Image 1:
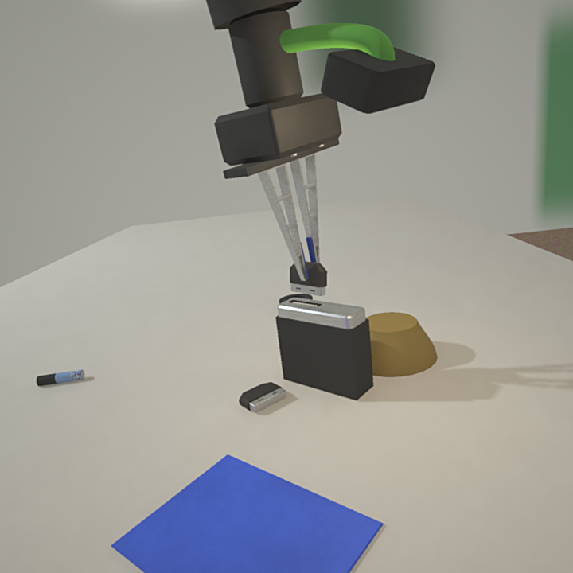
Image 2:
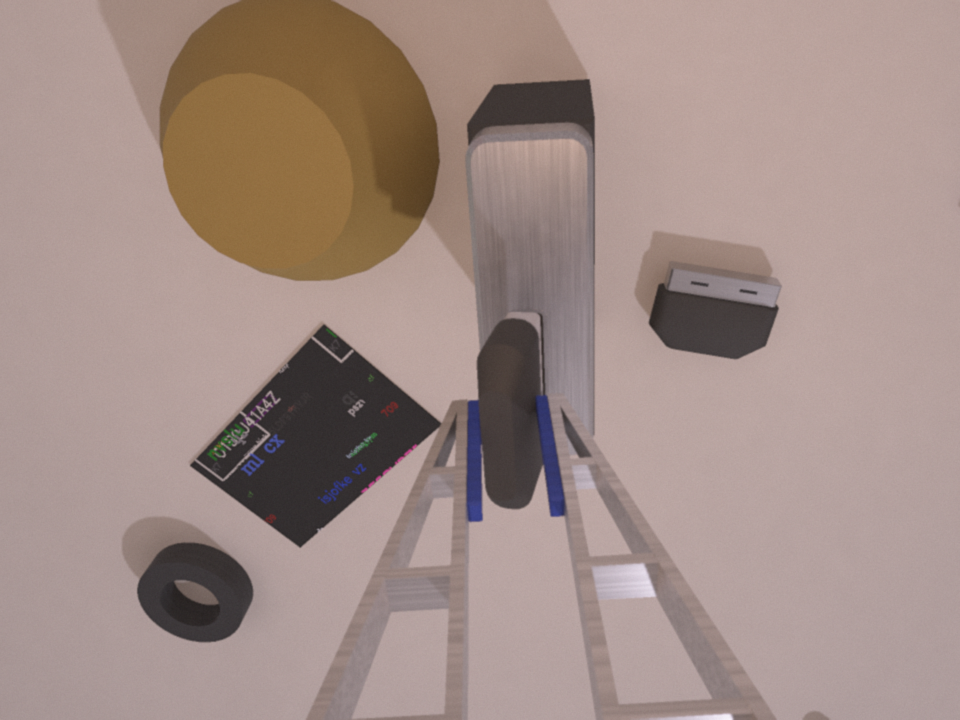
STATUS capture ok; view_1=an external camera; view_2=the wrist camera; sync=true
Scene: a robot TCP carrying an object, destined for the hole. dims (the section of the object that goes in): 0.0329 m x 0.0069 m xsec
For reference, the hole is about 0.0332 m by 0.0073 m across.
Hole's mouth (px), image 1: (304, 303)
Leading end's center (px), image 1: (307, 292)
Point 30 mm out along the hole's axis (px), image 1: (301, 269)
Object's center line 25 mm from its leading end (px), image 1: (308, 263)
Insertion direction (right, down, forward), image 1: [0.11, 0.95, 0.28]
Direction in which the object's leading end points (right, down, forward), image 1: [0.00, 0.98, 0.19]
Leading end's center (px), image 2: (526, 383)
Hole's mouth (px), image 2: (529, 379)
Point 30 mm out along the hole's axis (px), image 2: (520, 454)
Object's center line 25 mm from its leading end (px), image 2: (499, 445)
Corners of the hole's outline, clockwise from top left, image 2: (509, 313), (542, 312), (547, 440), (516, 440)
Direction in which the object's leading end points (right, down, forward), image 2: [0.26, -0.43, 0.86]
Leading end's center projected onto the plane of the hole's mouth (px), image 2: (529, 361)
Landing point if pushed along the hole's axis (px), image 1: (309, 303)
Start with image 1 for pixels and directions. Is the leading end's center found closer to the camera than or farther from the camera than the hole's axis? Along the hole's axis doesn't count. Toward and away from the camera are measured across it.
Closer
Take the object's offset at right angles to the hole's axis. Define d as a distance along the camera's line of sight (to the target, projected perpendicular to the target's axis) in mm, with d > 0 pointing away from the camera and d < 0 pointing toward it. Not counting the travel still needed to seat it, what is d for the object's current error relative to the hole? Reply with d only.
-3.0
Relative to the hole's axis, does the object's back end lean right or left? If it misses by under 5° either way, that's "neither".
Right
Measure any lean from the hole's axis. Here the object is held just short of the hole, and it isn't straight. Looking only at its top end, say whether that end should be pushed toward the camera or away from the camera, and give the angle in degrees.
Toward the camera, 5.3°
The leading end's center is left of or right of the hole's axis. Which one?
Right
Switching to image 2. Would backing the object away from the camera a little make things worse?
No
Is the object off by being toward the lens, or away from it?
Toward the lens, 4.5 mm.
